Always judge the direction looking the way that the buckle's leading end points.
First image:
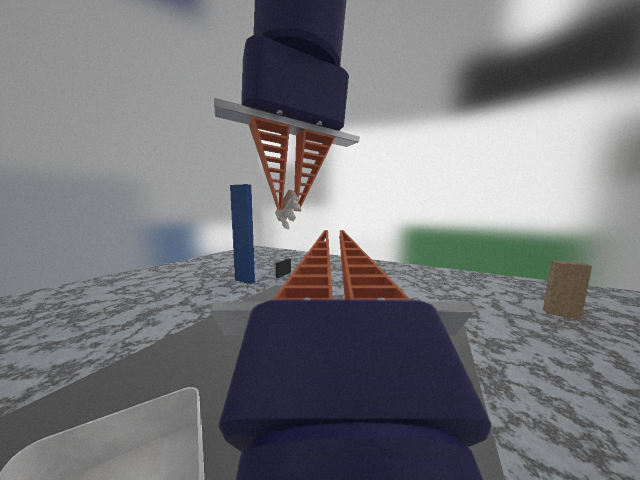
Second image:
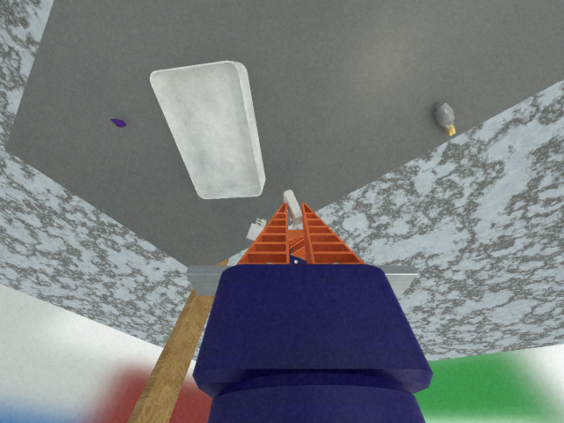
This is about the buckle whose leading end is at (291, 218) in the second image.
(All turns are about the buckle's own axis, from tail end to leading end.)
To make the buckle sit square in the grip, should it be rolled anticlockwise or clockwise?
Clockwise
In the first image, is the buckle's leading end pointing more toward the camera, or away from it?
Toward
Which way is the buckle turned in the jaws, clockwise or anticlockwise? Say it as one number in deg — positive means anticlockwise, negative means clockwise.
+20
